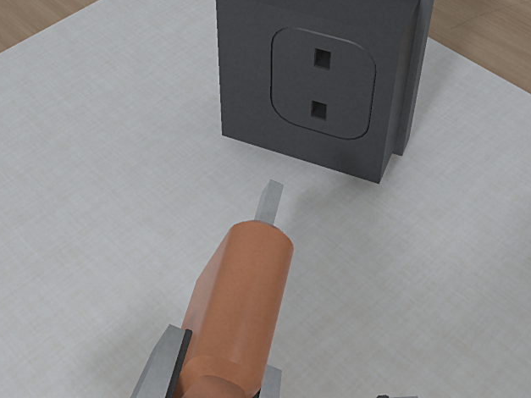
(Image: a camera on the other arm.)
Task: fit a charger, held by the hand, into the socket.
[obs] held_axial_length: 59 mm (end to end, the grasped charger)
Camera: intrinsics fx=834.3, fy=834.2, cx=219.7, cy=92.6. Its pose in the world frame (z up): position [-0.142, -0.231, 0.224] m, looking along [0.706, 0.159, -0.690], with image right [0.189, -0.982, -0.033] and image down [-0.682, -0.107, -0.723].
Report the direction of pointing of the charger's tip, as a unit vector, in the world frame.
[1.00, -0.07, 0.02]

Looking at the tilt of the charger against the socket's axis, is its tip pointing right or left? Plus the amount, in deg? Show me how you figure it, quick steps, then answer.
Tip at [259, 208]
50 mm back along its center line: [211, 373]
If it were straight, that would be at [177, 361]
The difference has a component of 35.8 px right
At about 4.26 px/mm, that's 35.8 / 4.26 = 8.4 mm
Its rear end leans asin(8.4 / 50) = 10° that way, so its tip points left
Answer: left, 10°

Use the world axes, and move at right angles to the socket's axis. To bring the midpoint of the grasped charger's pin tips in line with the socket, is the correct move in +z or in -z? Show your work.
Move right ≈ -1.0 mm, along [-0.23, -0.93, -0.30]
Move away from the camera ≈ -2.7 mm, along [0.07, 0.29, -0.96]
z: -1.0 × -0.3 + -2.7 × -0.96 = 2.9 mm
Answer: +z

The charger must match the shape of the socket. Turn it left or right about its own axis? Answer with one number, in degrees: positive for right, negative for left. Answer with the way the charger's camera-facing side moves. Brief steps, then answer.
Across its tip, its midline runs from [252, 205] to [265, 211]
Matched to the socket, that would run from [252, 206] to [266, 209]
So it's rolled about 21° right
Answer: -21

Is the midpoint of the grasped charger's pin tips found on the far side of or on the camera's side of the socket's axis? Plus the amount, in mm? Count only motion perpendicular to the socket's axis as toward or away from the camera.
far side, 2.7 mm

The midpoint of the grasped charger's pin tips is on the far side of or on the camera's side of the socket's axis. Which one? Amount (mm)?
far side, 2.7 mm

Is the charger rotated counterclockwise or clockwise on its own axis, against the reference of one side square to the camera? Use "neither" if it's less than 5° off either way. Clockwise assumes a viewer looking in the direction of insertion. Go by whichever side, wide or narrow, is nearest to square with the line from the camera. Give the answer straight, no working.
clockwise

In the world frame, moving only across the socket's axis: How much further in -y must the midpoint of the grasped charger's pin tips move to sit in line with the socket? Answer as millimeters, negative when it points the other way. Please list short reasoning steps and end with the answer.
Move right ≈ -1.0 mm, along [-0.23, -0.93, -0.30]
Move away from the camera ≈ -2.7 mm, along [0.07, 0.29, -0.96]
y: -1.0 × -0.93 + -2.7 × 0.29 = 0.1 mm
Answer: -0.1

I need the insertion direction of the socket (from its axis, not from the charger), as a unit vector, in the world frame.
[0.97, -0.24, 0.00]

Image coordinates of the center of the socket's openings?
[320, 85]

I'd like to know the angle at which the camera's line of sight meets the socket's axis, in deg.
46°

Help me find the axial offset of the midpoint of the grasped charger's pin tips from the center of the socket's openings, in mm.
50.2 mm

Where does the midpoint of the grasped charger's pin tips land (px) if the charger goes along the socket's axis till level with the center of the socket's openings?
[320, 92]
